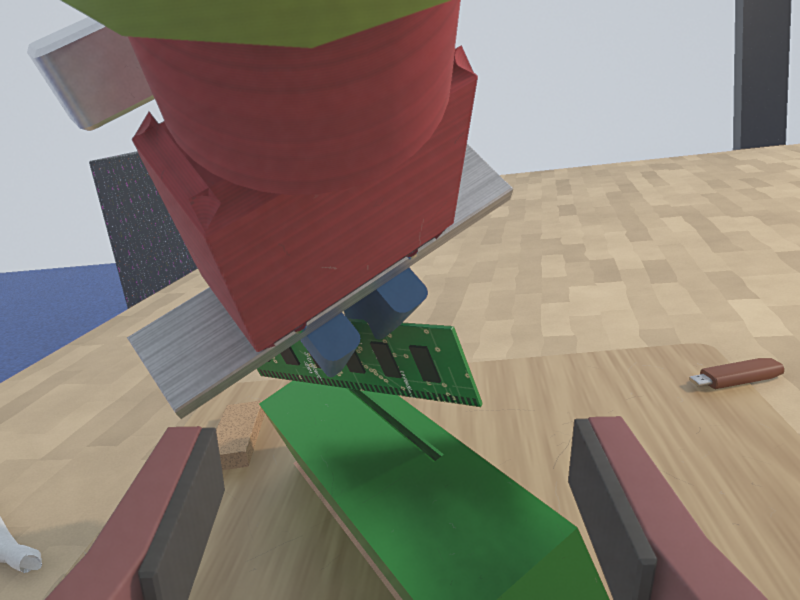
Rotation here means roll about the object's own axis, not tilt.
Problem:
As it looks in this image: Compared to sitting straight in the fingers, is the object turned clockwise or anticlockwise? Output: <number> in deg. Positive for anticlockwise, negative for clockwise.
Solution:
+29
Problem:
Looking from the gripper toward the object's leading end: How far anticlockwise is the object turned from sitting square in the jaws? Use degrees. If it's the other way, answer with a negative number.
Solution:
+29
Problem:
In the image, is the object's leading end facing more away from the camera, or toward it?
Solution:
Away
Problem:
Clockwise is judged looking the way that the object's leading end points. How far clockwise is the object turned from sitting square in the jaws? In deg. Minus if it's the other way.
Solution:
-29
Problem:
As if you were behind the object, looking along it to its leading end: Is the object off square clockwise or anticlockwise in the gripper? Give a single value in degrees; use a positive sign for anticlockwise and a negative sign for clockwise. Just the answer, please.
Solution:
+29
